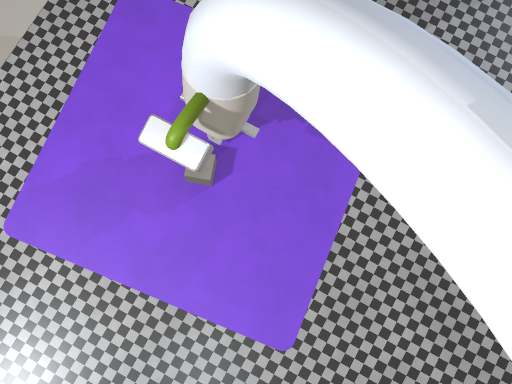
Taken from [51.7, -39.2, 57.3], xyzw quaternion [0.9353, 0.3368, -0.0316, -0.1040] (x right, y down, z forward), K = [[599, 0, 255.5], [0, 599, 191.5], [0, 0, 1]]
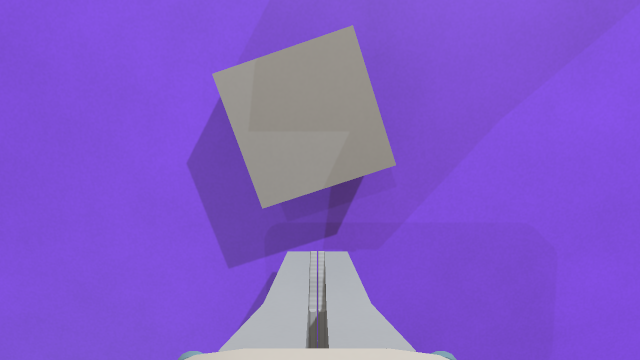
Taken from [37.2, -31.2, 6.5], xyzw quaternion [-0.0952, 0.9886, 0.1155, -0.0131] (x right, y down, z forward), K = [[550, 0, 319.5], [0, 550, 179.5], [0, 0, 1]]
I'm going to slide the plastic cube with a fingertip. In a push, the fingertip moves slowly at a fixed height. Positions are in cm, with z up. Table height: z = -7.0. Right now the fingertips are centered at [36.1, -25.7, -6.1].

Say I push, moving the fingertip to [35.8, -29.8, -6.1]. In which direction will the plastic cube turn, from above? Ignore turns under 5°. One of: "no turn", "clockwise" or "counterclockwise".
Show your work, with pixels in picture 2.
The push goes from [317, 281] to [363, 120].
In picture 2, it goes mostly up.
The center of mass is at [307, 112].
The push's line passes right of the center of mass.
Pushing up, right of the center of mass, turns it counterclockwise.
Answer: counterclockwise
